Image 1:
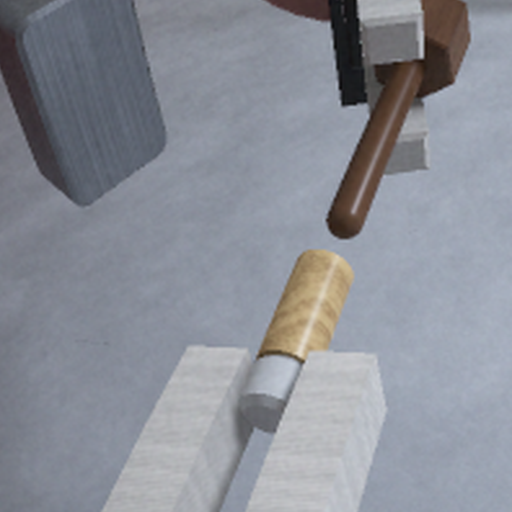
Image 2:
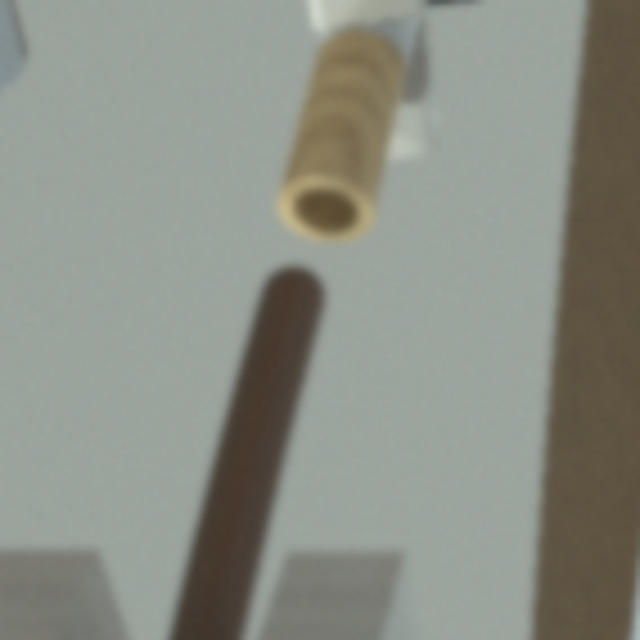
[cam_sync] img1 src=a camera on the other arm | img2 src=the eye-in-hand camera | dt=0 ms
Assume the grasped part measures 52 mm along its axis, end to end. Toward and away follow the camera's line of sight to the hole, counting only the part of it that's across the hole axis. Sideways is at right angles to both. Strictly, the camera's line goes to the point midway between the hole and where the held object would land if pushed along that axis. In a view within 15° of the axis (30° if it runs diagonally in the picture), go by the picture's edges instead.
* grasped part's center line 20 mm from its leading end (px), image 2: [240, 497]
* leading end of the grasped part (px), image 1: [339, 234]
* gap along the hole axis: 5.7 mm
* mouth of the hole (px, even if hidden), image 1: [325, 270]
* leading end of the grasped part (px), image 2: [300, 272]
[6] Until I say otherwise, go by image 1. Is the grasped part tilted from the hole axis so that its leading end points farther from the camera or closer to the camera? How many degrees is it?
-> 3.0 deg farther
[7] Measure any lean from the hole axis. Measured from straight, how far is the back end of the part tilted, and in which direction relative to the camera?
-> 3.0°, toward the camera
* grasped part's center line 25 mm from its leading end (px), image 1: [388, 115]
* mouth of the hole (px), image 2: [325, 211]
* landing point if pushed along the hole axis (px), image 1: [327, 264]
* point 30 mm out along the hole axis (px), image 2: [257, 547]
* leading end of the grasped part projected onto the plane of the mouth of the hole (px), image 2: [313, 215]
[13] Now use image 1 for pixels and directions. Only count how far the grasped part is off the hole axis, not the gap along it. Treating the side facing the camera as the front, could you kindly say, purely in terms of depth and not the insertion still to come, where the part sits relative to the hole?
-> In front of it
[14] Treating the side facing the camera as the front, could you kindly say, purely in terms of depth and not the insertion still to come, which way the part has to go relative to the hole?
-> Toward the back
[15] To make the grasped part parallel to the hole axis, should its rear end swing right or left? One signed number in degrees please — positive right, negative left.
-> 1.0
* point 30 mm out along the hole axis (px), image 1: [385, 130]
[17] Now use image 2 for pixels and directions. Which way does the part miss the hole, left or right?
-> left
